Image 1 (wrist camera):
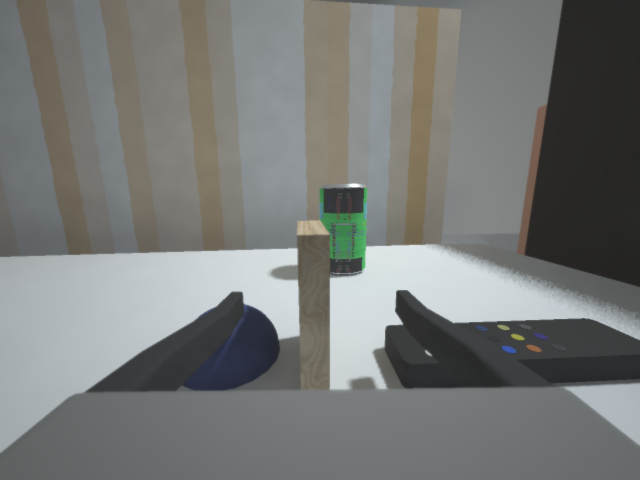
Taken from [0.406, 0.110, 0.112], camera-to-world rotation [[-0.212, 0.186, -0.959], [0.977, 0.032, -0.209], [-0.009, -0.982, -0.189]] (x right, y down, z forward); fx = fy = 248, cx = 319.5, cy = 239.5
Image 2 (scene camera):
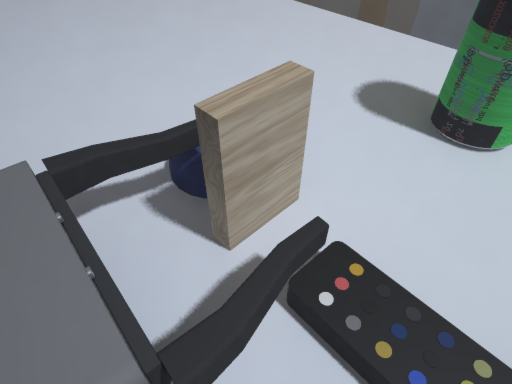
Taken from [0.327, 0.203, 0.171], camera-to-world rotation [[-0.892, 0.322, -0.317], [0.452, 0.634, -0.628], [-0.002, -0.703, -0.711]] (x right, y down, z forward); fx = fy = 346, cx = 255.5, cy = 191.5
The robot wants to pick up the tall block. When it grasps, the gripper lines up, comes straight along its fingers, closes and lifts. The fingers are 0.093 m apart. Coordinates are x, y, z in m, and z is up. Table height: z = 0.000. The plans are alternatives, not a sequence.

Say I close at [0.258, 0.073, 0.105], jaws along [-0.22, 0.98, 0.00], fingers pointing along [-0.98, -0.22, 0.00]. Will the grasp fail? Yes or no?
Yes

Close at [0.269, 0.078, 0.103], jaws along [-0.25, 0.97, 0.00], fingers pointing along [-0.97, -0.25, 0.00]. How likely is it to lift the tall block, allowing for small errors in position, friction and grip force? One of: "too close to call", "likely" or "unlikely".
unlikely

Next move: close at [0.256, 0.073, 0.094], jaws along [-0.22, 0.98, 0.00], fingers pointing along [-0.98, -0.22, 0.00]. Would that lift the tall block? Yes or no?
Yes

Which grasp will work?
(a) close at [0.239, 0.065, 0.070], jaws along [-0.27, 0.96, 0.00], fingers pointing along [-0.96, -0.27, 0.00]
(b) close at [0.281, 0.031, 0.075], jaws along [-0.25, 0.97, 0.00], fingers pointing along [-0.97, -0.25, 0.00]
(a)
